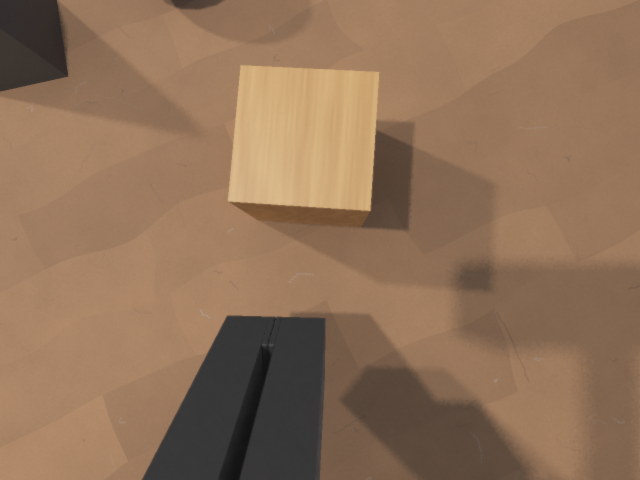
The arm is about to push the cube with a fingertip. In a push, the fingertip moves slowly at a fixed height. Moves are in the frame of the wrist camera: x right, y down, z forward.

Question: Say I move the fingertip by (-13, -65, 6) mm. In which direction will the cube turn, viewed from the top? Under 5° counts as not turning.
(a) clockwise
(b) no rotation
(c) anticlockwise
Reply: a

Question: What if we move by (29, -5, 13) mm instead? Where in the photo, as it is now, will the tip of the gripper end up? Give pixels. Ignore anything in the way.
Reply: (365, 319)

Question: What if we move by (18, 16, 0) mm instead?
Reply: (336, 396)
